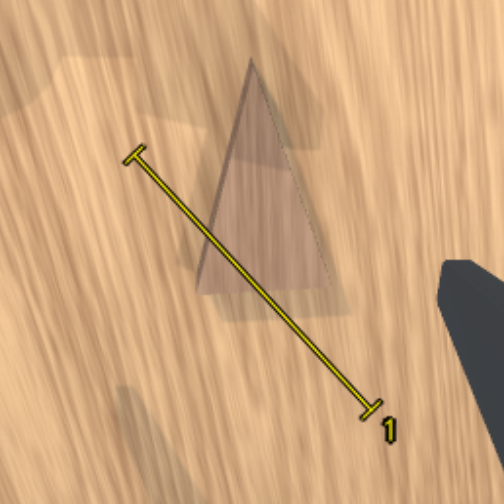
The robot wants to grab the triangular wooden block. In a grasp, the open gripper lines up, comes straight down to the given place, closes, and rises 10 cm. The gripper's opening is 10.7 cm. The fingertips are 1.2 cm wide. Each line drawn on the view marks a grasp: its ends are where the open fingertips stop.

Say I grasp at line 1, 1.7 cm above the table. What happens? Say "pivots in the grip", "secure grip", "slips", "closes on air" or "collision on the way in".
closes on air
